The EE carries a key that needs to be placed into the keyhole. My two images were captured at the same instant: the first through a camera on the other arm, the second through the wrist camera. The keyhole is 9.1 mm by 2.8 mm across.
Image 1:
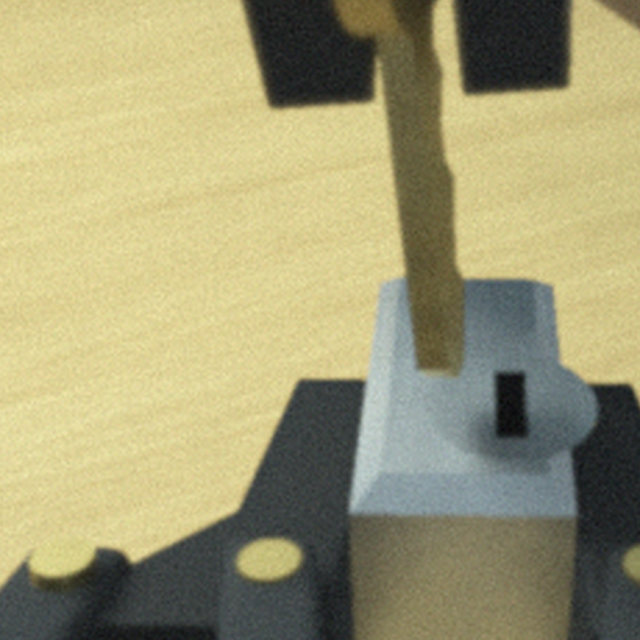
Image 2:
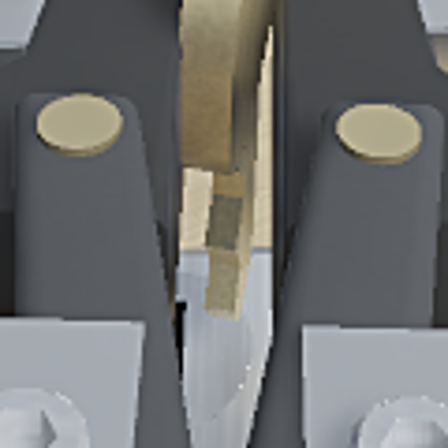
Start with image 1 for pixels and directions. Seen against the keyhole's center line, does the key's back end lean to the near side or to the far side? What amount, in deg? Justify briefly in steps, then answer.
If it were straight, the key would be seen about 53° from end-on
It's seen about 55° from end-on
Its back end leans 55 - 53 = 2° to the far side, so its tip points to the near side
So: 2° to the far side
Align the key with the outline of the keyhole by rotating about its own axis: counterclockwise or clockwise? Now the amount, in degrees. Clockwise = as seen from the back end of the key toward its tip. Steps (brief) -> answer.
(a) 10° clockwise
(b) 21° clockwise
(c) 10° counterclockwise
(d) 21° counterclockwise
Across its tip, its midline runs from (431, 367) to (461, 368)
Matched to the keyhole, that would run from (431, 369) to (461, 367)
So it's rolled about 10° clockwise
So: c
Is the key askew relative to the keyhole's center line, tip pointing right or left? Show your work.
Tip at (446, 368)
30 mm back along its center line: (410, 26)
If it were straight, that would be at (448, 28)
The difference has a component of 39.2 px left
At about 13.93 px/mm, that's 39.2 / 13.93 = 2.8 mm
Its back end leans asin(2.8 / 30) = 5° that way, so its tip points right
So: Right
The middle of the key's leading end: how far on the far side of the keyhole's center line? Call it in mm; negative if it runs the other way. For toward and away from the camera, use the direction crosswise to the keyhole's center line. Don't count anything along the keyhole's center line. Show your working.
Image 1: tip at (446, 368), keyhole at (511, 403)
Image 2: tip at (227, 304), keyhole at (167, 349)
Let g be the gap along the axis, d the offset away from image 1's camera, and s the offset to the right in image 1
s ≈ -5.5 mm
In image 1 it looks 2.7 mm out along the axis: 0.78 g + 0.62 d + 0.02 s = 2.7
In image 2 it looks 2.4 mm out along the axis: 0.5 g - 0.84 d + 0.21 s = 2.4
Solving: g = 4.7 mm, d = -1.4 mm
So: -1.4
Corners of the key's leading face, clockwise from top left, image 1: (435, 358), (464, 359), (458, 378), (428, 376)
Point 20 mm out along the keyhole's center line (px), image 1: (519, 201)
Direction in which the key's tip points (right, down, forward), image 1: [0.08, 0.89, 0.46]
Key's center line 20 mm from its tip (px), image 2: (232, 168)
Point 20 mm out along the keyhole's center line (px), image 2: (143, 215)
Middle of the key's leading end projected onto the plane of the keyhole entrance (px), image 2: (231, 333)
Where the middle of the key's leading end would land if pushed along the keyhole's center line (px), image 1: (446, 412)
